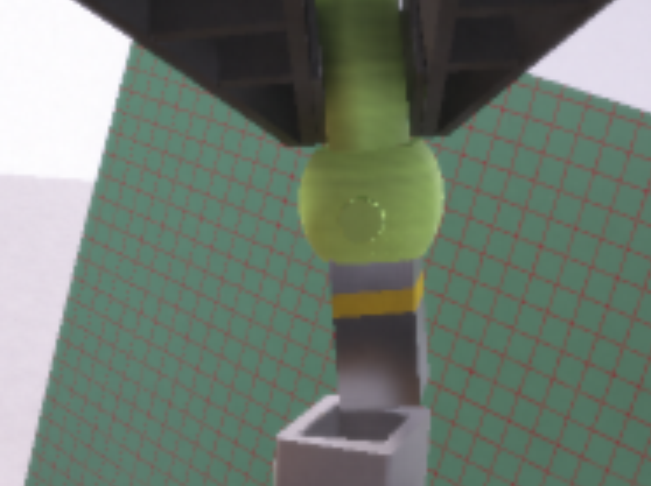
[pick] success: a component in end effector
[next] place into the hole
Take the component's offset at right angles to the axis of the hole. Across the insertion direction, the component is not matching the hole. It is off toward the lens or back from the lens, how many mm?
Back from the lens, 4.1 mm.

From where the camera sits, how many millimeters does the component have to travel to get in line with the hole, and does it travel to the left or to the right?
3.4 mm, to the left

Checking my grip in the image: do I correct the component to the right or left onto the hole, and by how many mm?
Left, 3.4 mm

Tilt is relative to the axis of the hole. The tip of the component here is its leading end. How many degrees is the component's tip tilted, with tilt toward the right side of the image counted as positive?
6.8°
